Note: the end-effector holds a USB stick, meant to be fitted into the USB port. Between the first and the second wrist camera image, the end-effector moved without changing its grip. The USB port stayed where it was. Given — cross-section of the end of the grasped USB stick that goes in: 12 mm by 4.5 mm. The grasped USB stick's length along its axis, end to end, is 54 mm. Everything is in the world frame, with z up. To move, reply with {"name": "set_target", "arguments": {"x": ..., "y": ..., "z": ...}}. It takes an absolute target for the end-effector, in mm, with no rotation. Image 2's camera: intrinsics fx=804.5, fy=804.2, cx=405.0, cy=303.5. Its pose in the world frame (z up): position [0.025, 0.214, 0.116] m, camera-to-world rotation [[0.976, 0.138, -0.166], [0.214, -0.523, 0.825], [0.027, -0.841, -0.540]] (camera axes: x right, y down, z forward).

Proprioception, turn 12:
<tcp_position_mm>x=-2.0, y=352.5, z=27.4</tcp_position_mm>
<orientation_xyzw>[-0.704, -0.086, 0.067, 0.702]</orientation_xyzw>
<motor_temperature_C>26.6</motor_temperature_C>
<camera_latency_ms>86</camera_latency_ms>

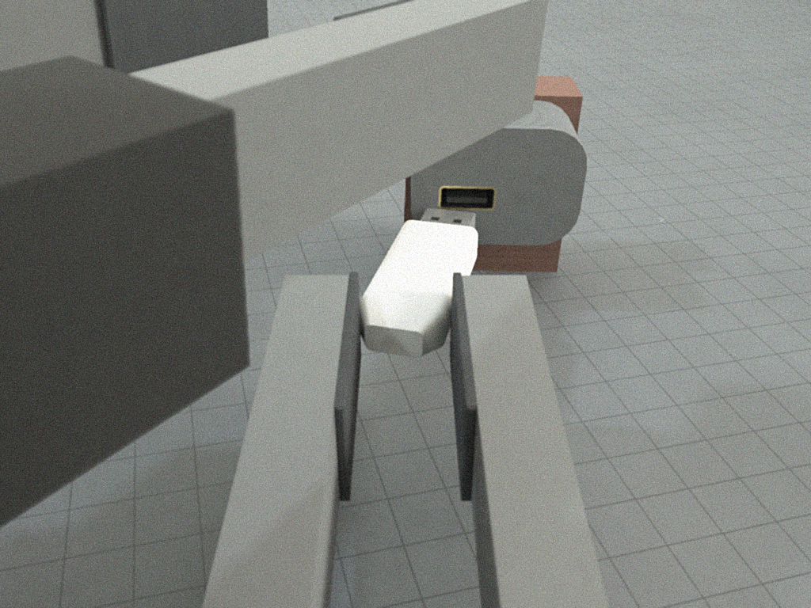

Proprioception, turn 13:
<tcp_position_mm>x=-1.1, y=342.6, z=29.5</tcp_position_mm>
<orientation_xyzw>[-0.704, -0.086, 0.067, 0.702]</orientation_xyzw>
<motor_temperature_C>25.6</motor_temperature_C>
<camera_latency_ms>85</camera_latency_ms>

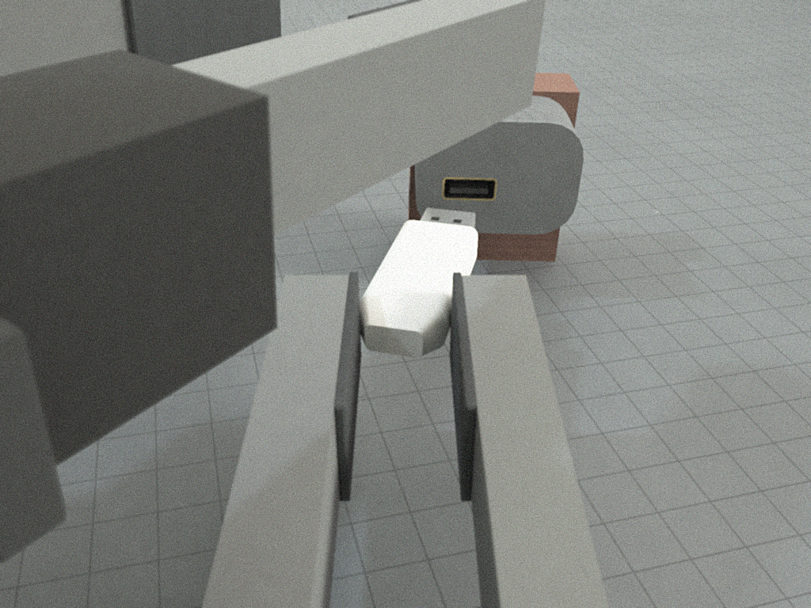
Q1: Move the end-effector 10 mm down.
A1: {"name": "set_target", "arguments": {"x": -1.1, "y": 342.6, "z": 19.5}}
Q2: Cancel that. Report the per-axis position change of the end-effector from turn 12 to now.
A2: x=0.9, y=-9.9, z=2.1
